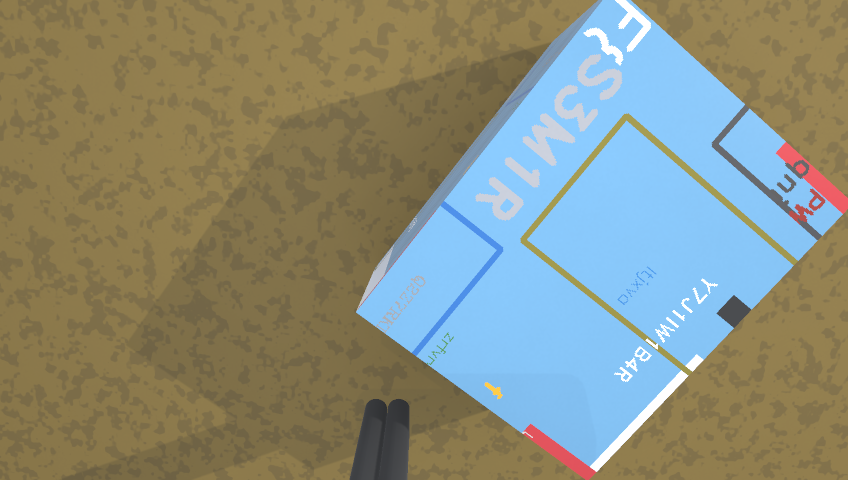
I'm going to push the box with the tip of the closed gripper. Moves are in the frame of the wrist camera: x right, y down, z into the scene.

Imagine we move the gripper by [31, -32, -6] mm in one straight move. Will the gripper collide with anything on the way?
Yes
